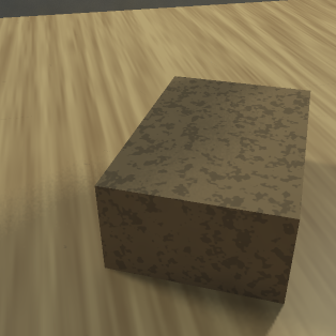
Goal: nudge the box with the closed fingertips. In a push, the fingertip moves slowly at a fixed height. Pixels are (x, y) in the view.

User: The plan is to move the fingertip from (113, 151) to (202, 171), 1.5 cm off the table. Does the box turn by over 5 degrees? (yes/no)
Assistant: no
